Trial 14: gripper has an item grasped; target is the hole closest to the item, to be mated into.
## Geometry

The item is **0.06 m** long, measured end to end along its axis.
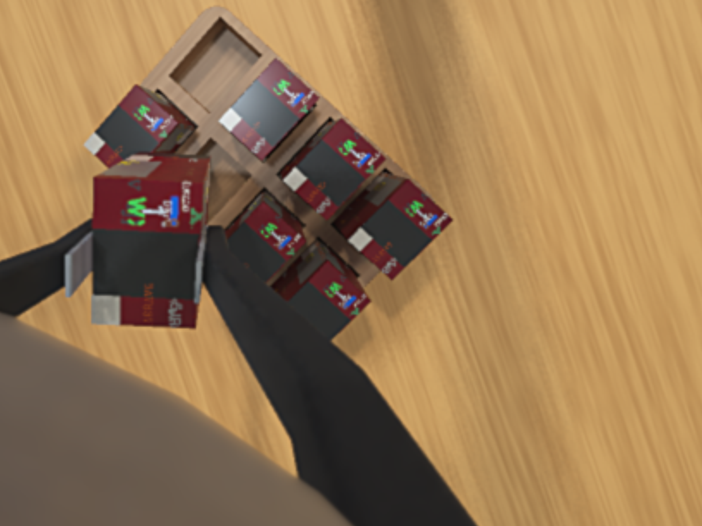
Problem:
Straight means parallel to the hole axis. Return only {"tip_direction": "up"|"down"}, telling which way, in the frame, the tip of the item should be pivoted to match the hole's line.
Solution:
{"tip_direction": "down"}
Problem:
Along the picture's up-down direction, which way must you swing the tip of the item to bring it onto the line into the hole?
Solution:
Downward
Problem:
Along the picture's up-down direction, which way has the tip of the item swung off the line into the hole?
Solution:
Upward
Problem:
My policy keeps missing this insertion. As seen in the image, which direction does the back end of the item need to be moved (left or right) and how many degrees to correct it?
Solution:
Left, 6 degrees
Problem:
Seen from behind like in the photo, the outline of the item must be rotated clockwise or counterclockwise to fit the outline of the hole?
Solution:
clockwise
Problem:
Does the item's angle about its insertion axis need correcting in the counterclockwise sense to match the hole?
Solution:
No.
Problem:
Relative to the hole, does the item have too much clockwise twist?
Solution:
No.
